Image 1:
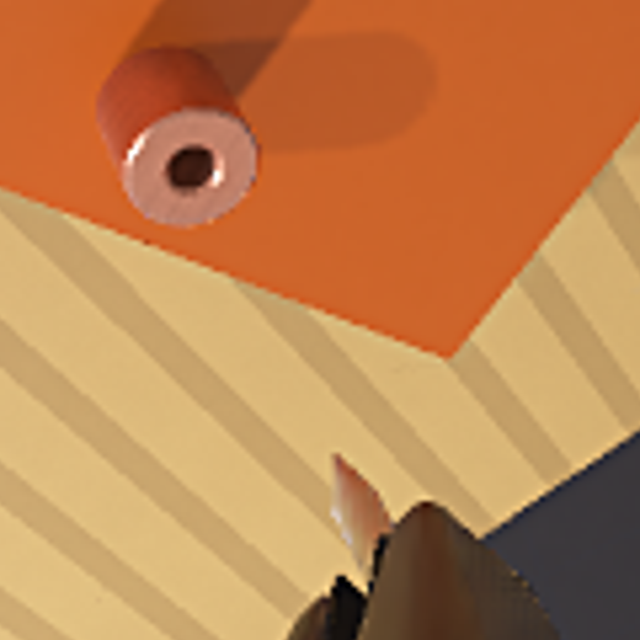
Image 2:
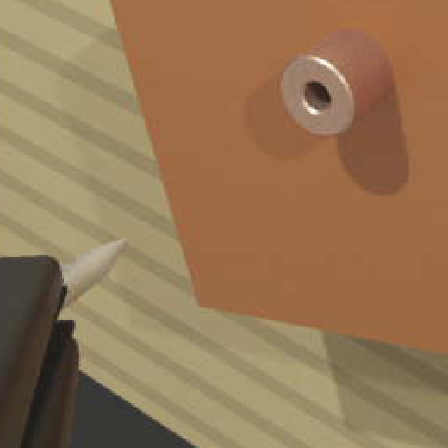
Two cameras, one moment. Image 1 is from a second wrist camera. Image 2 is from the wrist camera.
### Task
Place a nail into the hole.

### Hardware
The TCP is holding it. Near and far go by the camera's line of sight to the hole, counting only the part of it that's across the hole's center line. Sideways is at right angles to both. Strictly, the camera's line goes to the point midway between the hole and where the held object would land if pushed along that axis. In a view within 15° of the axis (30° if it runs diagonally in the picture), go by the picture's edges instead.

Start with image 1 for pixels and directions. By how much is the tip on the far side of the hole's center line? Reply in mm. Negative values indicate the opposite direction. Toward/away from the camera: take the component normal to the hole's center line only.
0
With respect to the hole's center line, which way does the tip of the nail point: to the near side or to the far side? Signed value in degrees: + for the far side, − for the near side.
2
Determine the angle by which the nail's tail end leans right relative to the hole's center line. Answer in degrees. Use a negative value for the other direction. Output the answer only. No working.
-1
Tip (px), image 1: [335, 456]
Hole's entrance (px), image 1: [193, 170]
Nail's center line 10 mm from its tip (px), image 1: [372, 537]
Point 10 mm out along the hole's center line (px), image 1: [222, 230]
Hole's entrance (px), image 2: [315, 97]
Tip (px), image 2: [126, 239]
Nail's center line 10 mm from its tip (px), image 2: [72, 281]
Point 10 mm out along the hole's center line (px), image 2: [276, 125]
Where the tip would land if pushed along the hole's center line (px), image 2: [317, 100]
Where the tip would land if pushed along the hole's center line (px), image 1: [194, 166]
